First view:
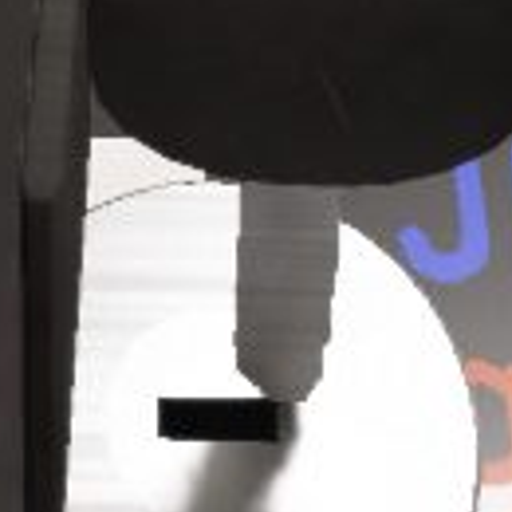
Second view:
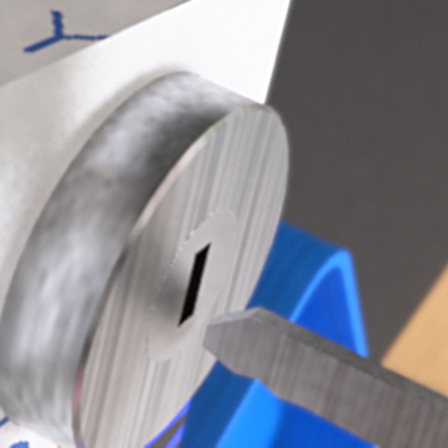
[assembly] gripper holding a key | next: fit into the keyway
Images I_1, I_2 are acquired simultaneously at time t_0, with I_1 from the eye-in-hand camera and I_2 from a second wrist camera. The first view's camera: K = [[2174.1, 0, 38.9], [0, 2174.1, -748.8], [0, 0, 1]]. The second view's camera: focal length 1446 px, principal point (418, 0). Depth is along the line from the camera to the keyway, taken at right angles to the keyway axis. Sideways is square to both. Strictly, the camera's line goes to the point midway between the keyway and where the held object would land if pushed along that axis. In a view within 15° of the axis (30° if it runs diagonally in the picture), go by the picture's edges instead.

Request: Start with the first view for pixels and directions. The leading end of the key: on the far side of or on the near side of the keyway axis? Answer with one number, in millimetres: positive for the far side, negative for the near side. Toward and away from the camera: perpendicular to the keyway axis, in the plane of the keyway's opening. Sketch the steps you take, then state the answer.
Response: The first view: tip at (288, 383), keyway at (217, 419)
The second view: tip at (210, 330), keyway at (193, 284)
Let g be the gap along the axis, d the offset away from the first view's camera, and s the offset to the right in the first view
s ≈ 3.7 mm
In the first view it looks 2.0 mm out along the axis: 0.44 g + 0.9 d - 0.03 s = 2.0
In the second view it looks 2.6 mm out along the axis: 0.94 g + 0.29 d + 0.16 s = 2.6
Solving: g = 1.7 mm, d = 1.5 mm
Answer: 1.5
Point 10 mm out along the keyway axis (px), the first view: (221, 323)
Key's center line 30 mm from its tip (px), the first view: (312, 48)
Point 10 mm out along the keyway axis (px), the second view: (313, 342)
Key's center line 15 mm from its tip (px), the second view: (390, 417)
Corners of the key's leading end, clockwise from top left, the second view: (207, 325), (219, 314), (214, 334), (201, 345)
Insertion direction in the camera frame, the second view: [-0.89, -0.36, 0.28]
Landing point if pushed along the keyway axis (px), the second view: (191, 320)
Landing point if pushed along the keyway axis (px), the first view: (287, 399)
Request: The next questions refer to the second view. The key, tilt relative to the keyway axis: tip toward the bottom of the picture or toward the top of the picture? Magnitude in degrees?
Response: 0 degrees
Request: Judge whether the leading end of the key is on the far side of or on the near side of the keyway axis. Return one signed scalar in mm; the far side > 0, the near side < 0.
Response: 3.2
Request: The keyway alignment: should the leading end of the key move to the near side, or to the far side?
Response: Near side
